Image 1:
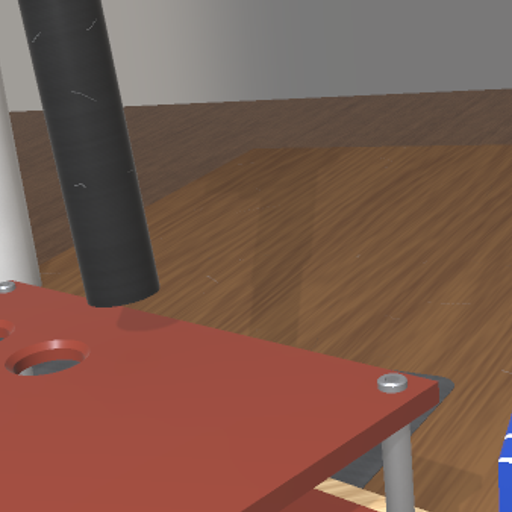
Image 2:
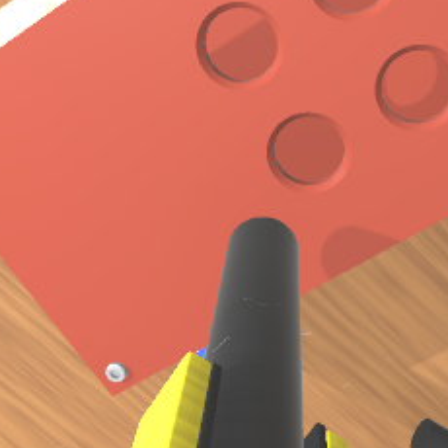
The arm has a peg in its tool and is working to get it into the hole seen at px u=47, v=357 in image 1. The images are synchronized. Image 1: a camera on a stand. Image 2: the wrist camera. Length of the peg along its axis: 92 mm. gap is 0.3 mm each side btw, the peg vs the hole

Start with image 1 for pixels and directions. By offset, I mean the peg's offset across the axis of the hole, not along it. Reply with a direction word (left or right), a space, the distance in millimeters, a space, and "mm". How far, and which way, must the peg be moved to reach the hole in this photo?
left 17.8 mm

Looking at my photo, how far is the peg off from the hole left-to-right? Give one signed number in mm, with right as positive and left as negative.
+17.8 mm

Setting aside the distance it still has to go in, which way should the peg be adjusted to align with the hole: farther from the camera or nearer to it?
Farther

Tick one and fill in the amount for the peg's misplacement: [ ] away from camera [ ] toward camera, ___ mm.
Toward camera, 7.7 mm

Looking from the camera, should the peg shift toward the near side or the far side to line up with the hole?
Far side

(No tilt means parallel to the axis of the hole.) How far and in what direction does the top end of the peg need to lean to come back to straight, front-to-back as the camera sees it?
3° toward the camera

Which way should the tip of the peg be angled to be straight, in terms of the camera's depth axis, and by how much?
Away from the camera, 3°

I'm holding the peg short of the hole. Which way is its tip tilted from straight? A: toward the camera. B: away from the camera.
A

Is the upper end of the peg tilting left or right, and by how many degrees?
Left, 3 degrees

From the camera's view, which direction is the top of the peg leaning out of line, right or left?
Left

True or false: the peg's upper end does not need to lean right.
false
